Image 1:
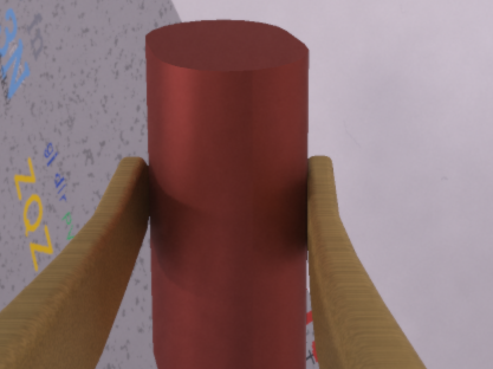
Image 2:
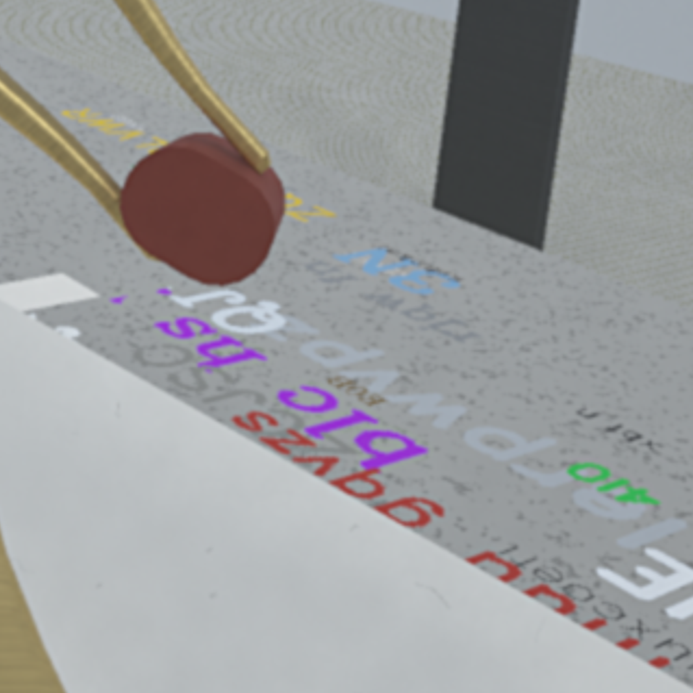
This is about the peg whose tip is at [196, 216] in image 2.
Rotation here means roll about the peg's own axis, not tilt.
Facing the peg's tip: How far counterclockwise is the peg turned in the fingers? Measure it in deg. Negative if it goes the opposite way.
18
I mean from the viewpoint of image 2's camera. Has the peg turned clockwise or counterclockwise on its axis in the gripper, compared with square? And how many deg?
Counterclockwise, 18 deg
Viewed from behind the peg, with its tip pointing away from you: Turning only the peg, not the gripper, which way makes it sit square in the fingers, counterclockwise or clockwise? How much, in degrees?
Counterclockwise, 18 deg
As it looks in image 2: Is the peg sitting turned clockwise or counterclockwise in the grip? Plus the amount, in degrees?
Counterclockwise, 18 deg
